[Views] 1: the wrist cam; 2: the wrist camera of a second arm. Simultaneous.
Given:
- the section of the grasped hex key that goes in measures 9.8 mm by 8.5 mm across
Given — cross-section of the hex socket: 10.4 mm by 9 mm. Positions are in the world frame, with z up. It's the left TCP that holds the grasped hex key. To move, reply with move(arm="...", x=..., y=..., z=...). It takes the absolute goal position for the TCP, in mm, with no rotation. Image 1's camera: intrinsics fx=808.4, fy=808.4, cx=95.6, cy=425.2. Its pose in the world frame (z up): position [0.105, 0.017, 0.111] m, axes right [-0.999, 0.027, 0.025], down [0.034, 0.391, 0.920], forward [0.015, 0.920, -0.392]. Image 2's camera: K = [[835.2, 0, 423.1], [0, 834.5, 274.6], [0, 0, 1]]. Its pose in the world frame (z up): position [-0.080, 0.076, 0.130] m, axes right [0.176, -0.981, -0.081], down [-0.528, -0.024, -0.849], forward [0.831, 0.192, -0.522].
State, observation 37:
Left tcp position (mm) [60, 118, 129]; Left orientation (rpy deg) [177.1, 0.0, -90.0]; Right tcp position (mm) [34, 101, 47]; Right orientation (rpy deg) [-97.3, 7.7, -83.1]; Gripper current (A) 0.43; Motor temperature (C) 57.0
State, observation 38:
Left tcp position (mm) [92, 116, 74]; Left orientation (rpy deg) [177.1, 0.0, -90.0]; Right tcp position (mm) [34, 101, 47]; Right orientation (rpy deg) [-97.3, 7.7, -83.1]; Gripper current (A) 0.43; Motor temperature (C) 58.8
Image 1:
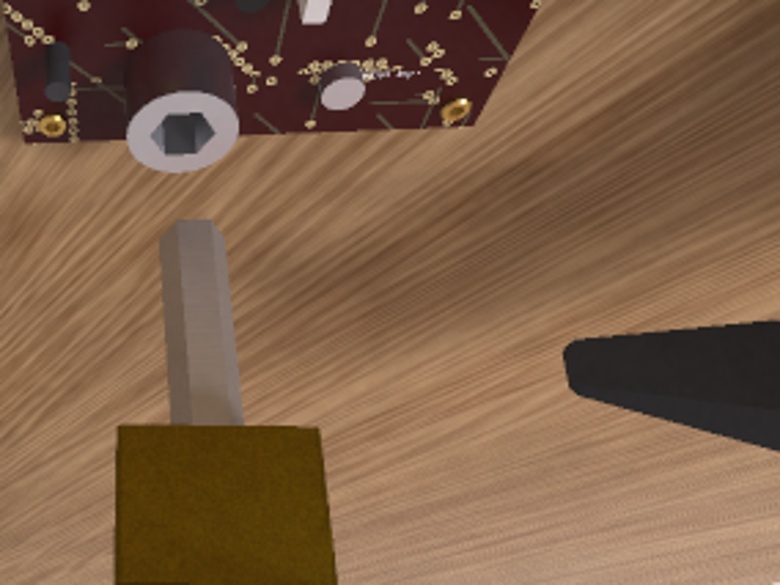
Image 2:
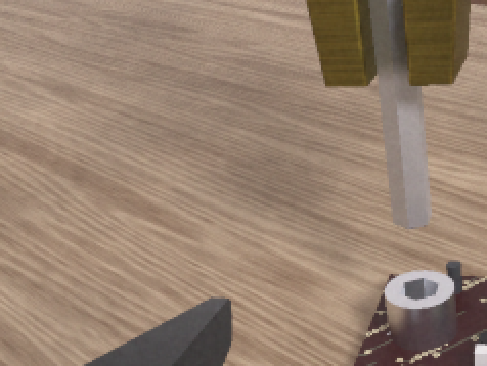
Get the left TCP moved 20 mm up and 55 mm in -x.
move(arm="left", x=37, y=116, z=94)
